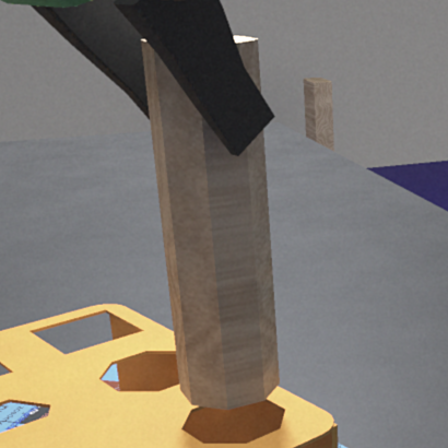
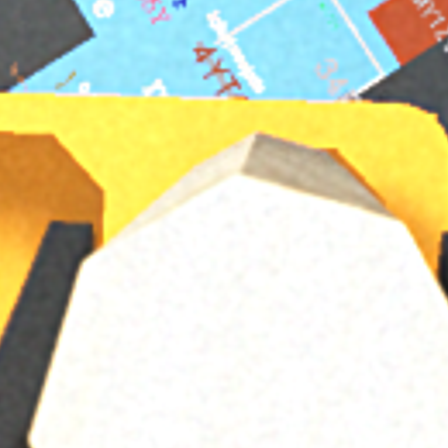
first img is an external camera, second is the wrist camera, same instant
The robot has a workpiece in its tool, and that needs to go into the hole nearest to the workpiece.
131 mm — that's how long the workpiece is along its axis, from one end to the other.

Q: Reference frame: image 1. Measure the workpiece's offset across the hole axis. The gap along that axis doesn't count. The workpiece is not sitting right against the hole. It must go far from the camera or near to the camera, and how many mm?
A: Near to the camera, by 7 mm.
